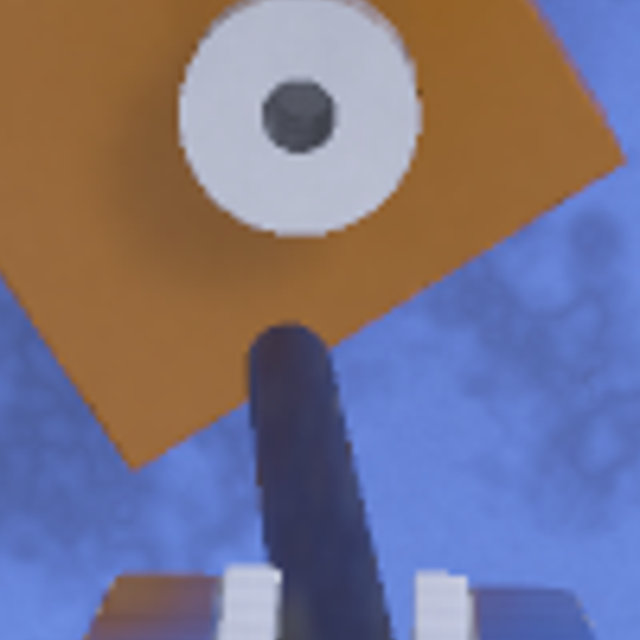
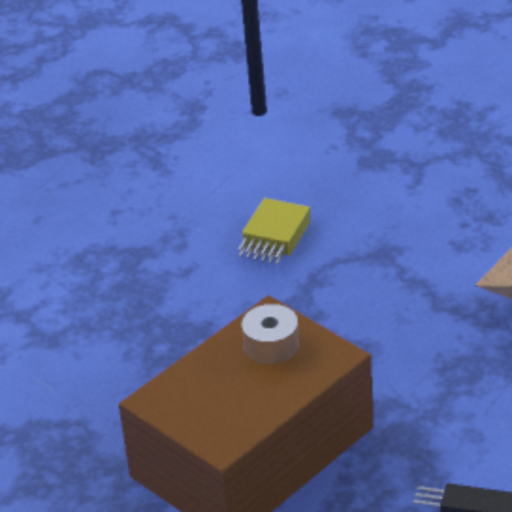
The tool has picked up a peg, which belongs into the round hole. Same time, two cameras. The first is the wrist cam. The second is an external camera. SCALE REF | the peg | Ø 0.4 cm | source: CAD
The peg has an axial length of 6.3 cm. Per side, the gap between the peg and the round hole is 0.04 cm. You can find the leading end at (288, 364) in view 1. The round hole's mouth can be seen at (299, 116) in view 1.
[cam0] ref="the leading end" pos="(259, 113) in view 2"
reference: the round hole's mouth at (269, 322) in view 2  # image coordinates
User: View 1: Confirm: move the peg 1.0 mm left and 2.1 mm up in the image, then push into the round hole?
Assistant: Not yet. Swing the peg's rear end 3 deg left, pivoting on its leading end. Then make that move, and push it straight in.
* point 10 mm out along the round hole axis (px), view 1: (295, 137)
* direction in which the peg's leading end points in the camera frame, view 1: [-0.06, -0.27, 0.96]
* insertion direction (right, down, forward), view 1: [0.00, -0.27, 0.96]
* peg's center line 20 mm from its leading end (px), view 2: (253, 45)
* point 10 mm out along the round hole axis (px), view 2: (267, 295)
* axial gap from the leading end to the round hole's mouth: 70.3 mm
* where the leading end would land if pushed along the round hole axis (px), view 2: (276, 318)
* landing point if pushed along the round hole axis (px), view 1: (315, 148)
